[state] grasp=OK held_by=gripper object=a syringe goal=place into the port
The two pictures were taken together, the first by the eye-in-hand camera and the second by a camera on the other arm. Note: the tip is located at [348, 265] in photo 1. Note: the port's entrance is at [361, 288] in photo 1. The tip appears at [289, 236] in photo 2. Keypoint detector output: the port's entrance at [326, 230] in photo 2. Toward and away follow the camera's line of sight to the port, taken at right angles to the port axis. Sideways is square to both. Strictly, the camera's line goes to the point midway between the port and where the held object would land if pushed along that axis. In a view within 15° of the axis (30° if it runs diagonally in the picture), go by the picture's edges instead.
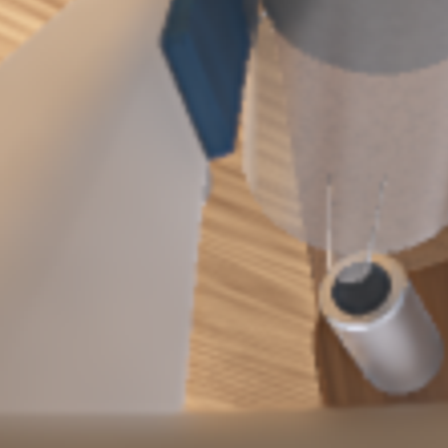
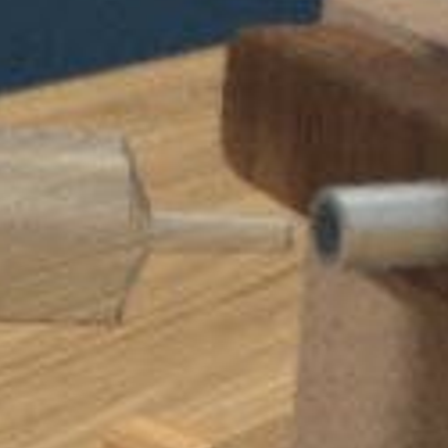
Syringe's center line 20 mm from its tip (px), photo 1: [360, 144]
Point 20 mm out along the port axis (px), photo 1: [299, 187]
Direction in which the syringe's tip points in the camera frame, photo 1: [-0.06, 0.72, 0.69]
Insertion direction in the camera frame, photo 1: [0.28, 0.66, 0.70]
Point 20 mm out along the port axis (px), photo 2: [155, 242]
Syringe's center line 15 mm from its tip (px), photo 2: [149, 231]
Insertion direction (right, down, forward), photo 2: [0.92, -0.04, 0.39]
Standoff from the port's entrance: 4.4 mm
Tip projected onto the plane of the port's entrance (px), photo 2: [326, 233]
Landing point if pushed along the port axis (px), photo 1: [360, 285]

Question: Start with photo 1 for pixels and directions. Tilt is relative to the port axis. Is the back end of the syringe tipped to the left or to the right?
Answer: right

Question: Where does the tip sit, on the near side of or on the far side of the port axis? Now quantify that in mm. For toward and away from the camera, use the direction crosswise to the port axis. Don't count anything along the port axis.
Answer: 0.3 mm to the far side
